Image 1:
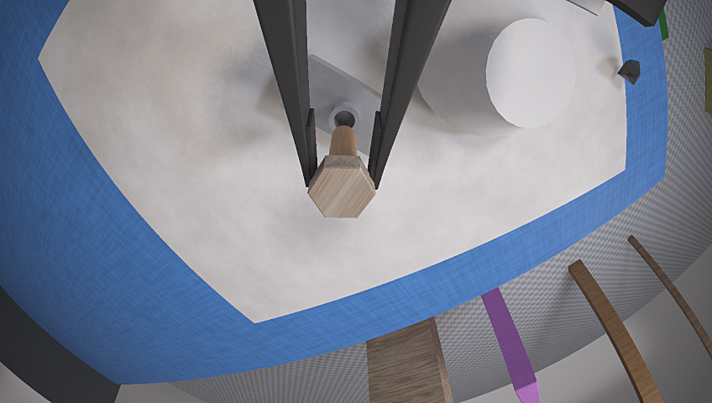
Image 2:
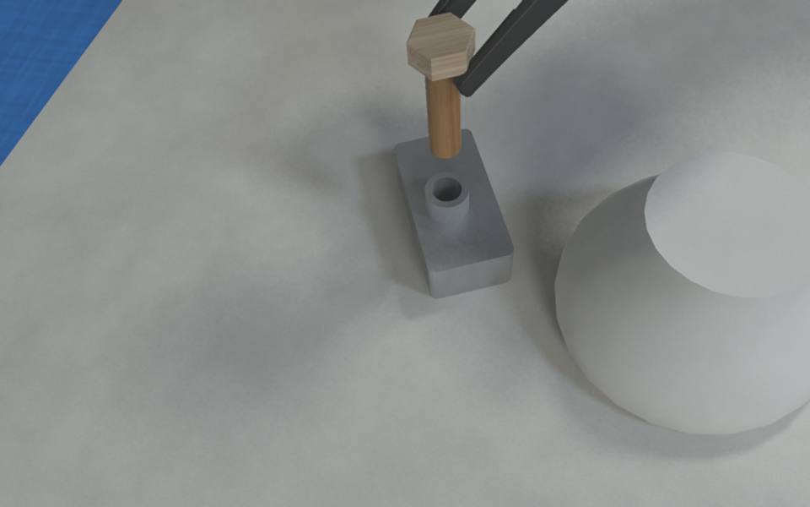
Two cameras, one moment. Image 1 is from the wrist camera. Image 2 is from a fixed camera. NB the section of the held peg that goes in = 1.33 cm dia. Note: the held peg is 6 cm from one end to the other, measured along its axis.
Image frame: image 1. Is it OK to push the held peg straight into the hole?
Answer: Yes. It's lined up and straight, so guide it straight in.
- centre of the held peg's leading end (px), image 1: x=343, y=137
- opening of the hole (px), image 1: x=344, y=120
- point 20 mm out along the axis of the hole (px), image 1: x=344, y=130
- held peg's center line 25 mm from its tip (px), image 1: x=343, y=155
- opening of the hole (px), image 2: x=446, y=189
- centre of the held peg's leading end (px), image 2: x=445, y=146
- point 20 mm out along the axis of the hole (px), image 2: x=445, y=161
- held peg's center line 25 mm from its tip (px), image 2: x=443, y=104
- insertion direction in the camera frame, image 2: [0.07, 0.53, 0.85]
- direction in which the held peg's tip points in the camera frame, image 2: [0.07, 0.53, 0.85]
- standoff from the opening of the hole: 30.2 mm
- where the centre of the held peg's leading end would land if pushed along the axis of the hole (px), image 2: x=446, y=189
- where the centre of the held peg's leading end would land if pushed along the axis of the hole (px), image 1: x=344, y=120
